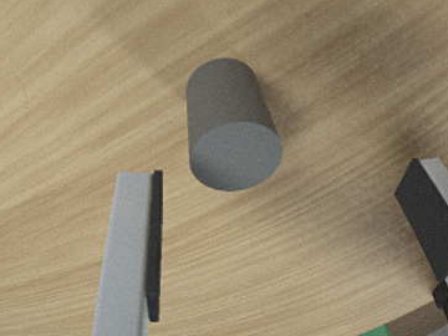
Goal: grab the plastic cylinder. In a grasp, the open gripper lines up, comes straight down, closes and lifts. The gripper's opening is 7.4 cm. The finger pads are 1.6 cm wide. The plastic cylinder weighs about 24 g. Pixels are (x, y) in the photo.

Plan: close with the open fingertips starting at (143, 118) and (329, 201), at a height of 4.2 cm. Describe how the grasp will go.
The fingers miss it, and close on air.
